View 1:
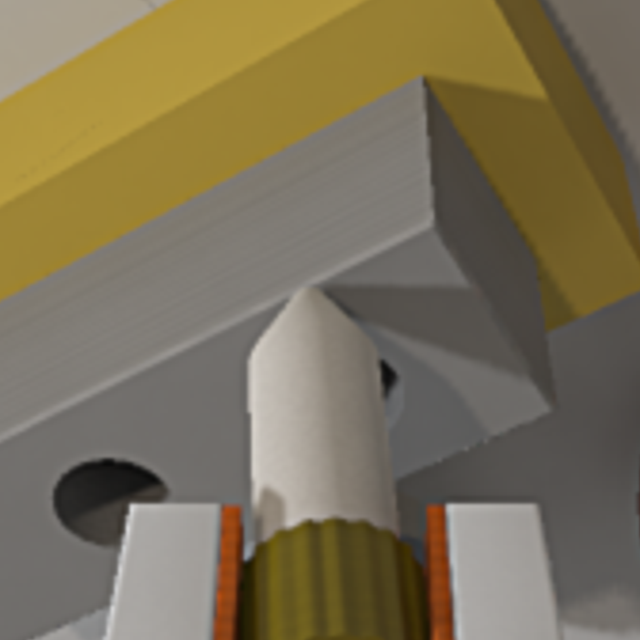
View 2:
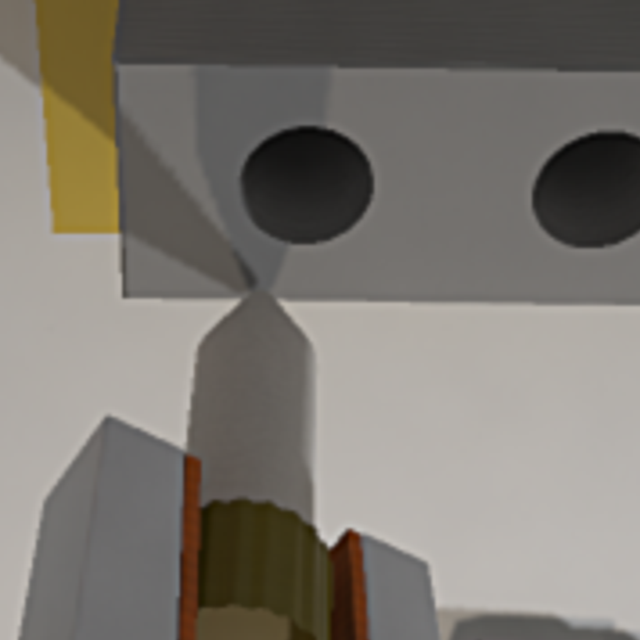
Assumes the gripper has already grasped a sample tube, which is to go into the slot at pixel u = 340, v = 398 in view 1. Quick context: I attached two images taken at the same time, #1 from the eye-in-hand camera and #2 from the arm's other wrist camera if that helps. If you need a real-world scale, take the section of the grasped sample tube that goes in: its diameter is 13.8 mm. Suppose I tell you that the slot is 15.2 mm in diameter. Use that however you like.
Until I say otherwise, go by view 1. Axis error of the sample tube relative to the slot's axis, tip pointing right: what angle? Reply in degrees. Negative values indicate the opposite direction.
-3
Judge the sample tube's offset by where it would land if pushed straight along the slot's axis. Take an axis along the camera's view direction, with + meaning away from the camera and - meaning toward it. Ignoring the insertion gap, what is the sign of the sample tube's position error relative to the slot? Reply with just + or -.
-
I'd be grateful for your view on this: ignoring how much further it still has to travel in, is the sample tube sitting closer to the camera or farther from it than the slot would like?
closer
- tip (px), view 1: [309, 299]
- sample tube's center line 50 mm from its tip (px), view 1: [333, 622]
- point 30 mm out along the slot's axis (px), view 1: [340, 576]
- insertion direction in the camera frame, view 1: [0.00, -0.71, 0.71]
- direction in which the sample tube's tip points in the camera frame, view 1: [-0.05, -0.70, 0.71]
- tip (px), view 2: [260, 302]
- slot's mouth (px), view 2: [306, 187]
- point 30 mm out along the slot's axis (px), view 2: [315, 350]
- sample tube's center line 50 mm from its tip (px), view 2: [240, 599]
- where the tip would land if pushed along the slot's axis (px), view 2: [260, 295]
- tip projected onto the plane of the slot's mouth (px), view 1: [309, 292]
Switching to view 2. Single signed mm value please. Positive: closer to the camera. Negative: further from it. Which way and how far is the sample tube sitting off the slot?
-14.5
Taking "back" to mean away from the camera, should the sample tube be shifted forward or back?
forward
